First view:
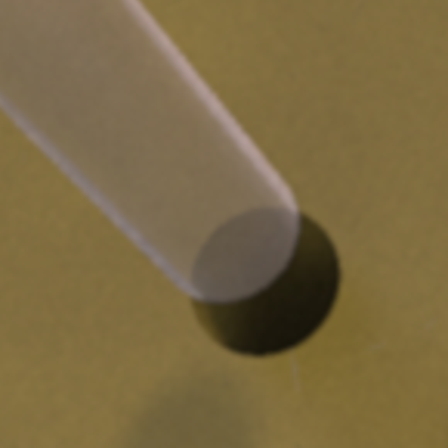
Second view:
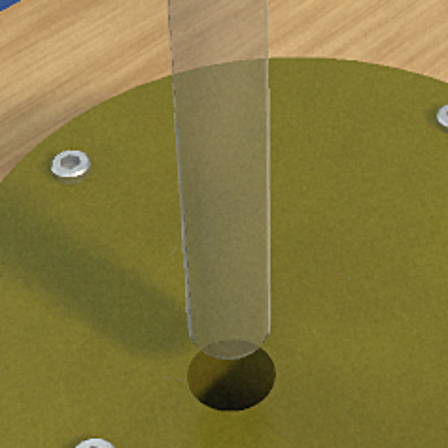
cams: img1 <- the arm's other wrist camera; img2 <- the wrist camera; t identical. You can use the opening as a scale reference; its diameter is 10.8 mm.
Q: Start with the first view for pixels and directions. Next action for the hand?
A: It's lined up and straight, so guide it straight in.
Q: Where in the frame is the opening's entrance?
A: (264, 281)
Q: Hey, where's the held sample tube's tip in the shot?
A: (230, 235)
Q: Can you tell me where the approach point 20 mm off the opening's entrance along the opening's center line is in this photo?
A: (168, 173)
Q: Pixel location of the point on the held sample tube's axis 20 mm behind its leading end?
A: (126, 118)
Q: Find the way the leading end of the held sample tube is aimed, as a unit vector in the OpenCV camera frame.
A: [0.39, 0.43, 0.82]
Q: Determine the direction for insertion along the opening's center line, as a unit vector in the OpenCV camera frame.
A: [0.39, 0.43, 0.82]
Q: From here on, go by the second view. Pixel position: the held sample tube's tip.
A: (229, 329)
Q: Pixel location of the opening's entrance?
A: (231, 374)
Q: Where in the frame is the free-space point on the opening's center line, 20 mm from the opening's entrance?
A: (227, 260)
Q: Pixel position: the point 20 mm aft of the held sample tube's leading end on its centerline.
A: (225, 207)
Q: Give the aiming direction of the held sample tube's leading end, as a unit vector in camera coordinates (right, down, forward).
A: [0.00, 0.82, 0.58]
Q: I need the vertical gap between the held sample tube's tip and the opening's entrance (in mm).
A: 8.7 mm
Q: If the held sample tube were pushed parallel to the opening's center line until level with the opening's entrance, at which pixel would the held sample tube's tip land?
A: (231, 377)
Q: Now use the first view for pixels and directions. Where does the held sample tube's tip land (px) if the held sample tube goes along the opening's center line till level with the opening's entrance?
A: (270, 279)
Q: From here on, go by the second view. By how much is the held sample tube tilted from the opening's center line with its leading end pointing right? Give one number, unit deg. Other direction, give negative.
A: 0.0
